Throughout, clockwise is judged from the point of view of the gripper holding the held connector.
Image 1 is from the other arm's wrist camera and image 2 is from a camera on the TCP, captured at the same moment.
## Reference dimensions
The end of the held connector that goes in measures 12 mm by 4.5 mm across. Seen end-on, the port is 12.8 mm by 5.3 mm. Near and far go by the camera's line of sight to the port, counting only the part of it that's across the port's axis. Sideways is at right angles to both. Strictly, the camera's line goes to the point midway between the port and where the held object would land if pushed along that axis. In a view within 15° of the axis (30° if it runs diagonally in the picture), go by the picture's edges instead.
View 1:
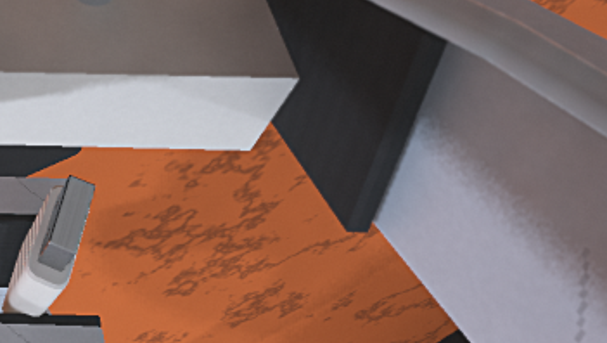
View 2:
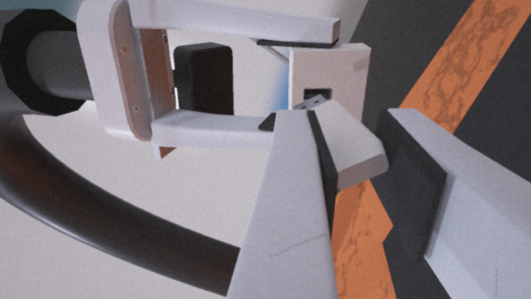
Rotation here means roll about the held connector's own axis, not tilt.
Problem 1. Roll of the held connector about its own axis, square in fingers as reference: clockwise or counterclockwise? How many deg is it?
Counterclockwise, 22°
